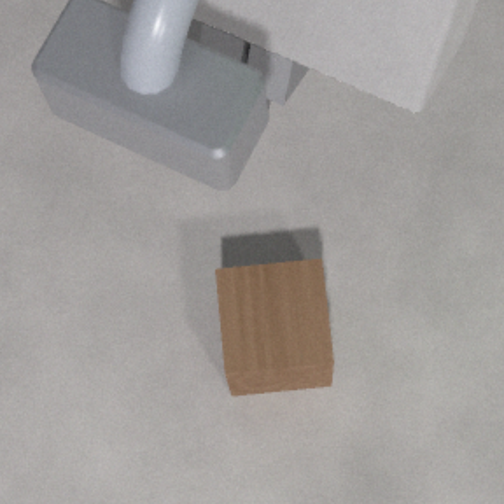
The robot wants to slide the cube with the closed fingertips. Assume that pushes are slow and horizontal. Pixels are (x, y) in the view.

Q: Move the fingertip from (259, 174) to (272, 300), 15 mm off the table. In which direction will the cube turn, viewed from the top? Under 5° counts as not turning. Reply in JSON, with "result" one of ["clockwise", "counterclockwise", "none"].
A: {"result": "none"}
